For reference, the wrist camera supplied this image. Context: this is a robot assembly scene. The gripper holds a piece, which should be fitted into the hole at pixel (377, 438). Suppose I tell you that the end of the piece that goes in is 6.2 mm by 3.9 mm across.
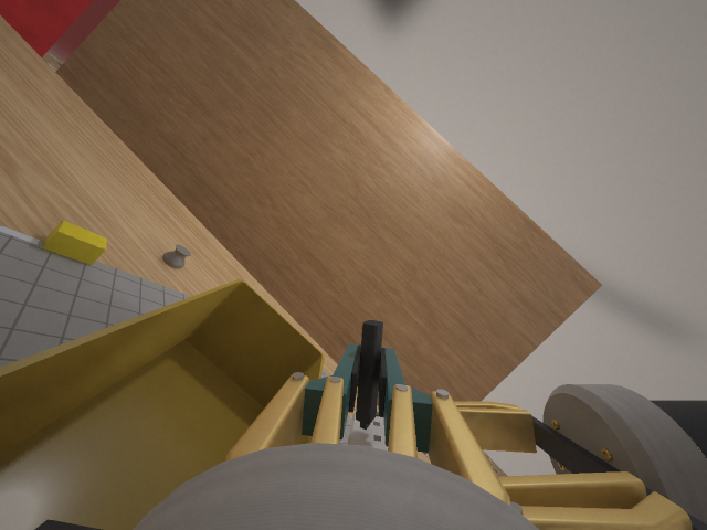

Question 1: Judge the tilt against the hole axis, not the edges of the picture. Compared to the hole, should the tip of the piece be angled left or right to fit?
Left.
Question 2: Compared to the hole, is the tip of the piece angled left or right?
Right.
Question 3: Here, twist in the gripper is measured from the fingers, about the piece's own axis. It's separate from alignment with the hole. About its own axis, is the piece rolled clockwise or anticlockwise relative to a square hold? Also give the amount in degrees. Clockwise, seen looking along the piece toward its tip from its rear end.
Can't tell exactly from this view: probably between 31 degrees clockwise and 17 degrees anticlockwise. A closer look or another angle would help.
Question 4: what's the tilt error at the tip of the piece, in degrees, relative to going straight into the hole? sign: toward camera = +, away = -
-12°
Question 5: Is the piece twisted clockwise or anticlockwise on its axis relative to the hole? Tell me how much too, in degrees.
Unclear from this view: somewhere between 52 degrees clockwise and 4 degrees clockwise. I'd look again from closer, or from another side.
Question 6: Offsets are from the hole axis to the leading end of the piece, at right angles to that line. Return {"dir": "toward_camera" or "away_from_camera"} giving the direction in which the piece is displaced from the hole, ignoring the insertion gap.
{"dir": "away_from_camera"}
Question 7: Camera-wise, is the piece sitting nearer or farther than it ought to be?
farther
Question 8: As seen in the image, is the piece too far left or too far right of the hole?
Too far left
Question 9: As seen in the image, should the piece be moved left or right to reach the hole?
Right
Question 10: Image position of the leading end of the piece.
(365, 425)
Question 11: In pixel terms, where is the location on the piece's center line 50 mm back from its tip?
(371, 339)
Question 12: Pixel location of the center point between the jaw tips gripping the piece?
(370, 361)
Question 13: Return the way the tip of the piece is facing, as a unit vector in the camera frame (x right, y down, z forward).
[-0.08, 1.00, 0.02]
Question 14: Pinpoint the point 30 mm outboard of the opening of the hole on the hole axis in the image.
(383, 381)
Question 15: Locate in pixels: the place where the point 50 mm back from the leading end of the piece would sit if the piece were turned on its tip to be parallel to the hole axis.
(376, 336)
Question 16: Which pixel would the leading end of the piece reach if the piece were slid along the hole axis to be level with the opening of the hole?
(364, 433)
